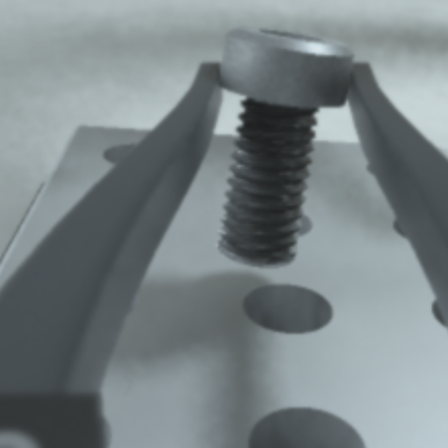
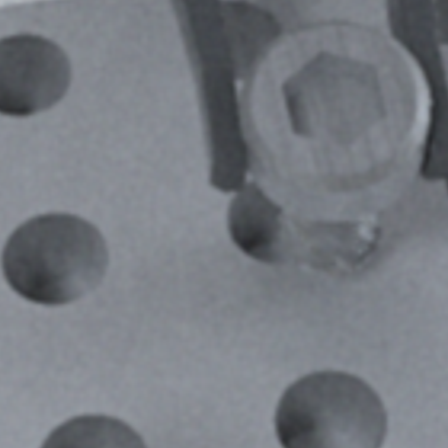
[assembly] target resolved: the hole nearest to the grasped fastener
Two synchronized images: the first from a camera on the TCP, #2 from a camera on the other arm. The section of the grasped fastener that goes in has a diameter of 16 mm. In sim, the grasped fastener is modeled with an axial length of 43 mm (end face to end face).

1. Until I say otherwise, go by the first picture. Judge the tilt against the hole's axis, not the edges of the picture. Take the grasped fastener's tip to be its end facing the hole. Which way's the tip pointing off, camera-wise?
Toward the camera.
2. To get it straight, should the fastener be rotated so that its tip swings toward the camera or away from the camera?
Away from the camera
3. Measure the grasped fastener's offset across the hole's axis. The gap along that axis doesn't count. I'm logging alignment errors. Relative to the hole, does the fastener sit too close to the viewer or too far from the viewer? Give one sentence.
It sits too far from the viewer.
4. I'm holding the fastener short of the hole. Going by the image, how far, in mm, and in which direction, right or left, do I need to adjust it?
7 mm, right
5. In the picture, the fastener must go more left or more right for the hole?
More right
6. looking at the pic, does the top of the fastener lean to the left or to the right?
right
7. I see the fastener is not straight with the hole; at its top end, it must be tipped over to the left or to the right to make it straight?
It must be tipped to the left.
